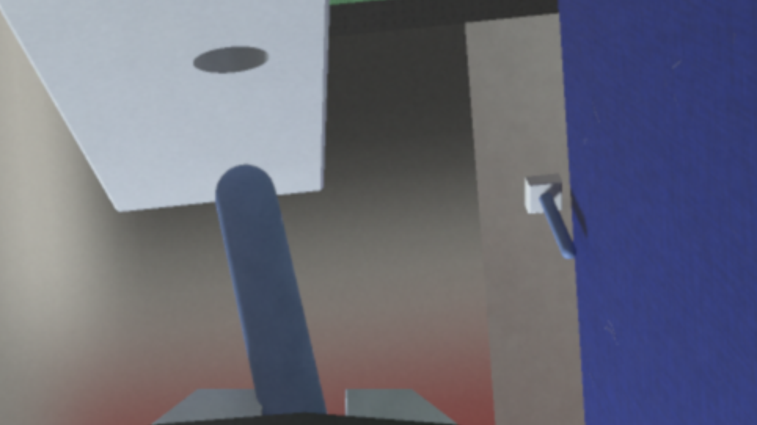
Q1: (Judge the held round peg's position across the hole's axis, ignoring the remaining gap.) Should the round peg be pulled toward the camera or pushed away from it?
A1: pushed
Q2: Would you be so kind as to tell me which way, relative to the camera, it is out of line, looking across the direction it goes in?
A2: Toward the camera
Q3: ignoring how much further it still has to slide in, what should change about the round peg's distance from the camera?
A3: make it farther
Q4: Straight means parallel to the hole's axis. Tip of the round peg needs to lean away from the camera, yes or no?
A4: No
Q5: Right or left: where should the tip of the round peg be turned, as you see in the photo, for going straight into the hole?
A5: right
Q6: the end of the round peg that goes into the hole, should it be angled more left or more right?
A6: right
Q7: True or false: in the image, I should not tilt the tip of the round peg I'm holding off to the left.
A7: True
